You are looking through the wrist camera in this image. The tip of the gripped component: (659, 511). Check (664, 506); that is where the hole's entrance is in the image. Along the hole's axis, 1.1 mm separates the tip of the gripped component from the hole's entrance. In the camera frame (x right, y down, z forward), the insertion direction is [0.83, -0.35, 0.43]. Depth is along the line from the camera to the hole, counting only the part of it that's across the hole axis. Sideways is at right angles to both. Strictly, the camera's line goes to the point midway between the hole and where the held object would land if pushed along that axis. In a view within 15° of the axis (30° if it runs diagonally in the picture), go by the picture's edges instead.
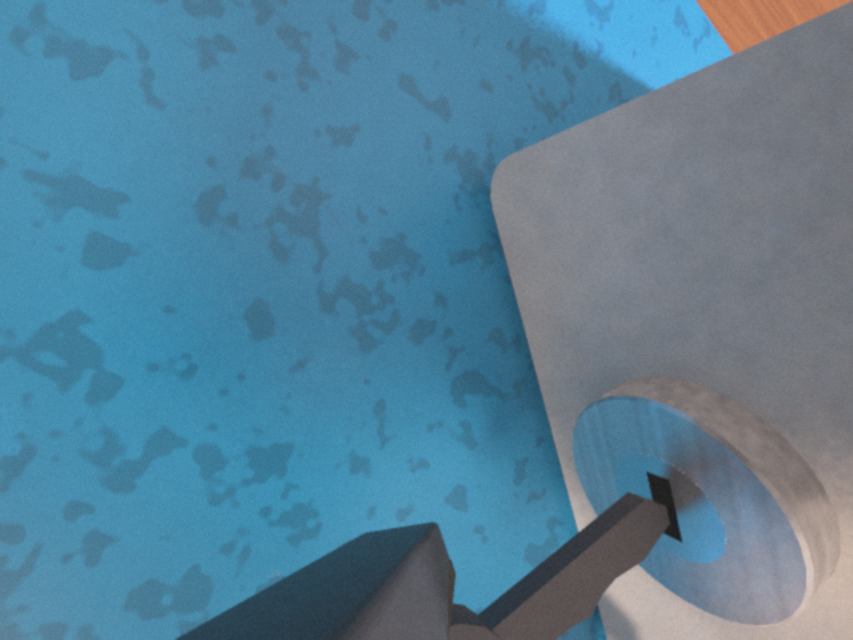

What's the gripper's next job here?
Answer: It's lined up and straight, so slide it straight in.

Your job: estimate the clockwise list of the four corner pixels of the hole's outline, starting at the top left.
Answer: (646, 470), (669, 479), (683, 542), (659, 531)

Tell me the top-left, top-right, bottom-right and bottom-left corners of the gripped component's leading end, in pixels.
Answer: (648, 498), (666, 506), (669, 523), (652, 515)

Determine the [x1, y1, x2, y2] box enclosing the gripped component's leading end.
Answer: [648, 498, 669, 523]

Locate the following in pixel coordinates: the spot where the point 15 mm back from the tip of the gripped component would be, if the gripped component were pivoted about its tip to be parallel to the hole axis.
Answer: (573, 586)

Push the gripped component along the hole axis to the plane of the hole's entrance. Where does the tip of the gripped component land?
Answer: (664, 506)

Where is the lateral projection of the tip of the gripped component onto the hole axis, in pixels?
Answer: (658, 511)
